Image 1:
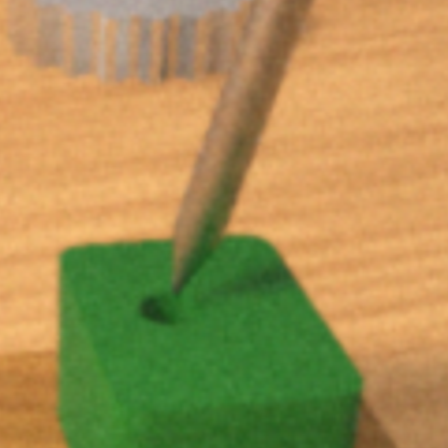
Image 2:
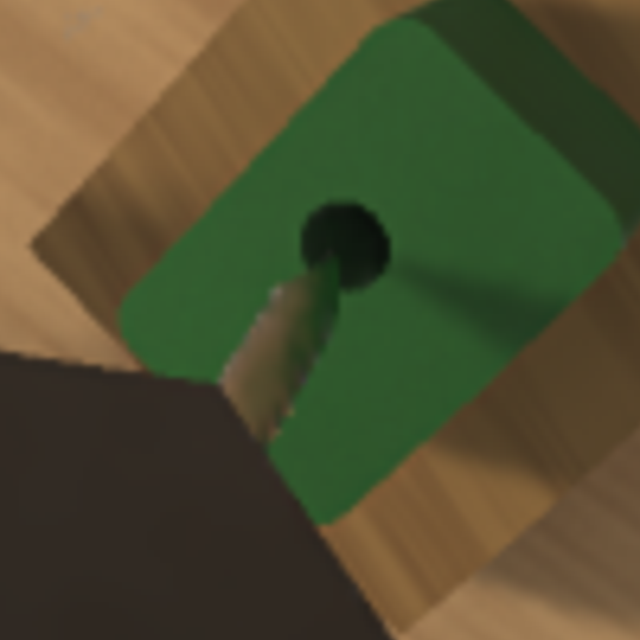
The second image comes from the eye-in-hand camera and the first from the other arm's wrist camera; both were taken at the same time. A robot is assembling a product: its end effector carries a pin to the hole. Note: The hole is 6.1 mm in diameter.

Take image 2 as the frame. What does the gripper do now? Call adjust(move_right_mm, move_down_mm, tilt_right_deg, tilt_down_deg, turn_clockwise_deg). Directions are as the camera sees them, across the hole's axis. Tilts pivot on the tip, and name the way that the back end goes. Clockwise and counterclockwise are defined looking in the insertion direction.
adjust(0.0, -0.3, -2, -16, 0)
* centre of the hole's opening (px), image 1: x=172, y=309
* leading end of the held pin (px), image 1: x=175, y=292
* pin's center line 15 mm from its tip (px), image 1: x=230, y=143
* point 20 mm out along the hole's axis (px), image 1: x=185, y=86
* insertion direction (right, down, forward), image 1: [0.00, 0.83, 0.56]
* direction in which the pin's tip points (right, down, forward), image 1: [-0.23, 0.72, 0.66]
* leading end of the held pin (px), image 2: x=334, y=257
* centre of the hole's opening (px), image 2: x=344, y=246
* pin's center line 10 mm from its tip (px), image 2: x=284, y=344
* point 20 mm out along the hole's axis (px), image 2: x=222, y=338
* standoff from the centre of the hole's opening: 1.7 mm
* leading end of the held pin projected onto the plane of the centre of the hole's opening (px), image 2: x=344, y=250
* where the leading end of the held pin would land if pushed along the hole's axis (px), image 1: x=174, y=310

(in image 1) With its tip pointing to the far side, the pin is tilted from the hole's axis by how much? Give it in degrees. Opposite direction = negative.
7

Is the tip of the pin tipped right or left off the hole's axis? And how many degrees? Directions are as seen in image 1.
14° left
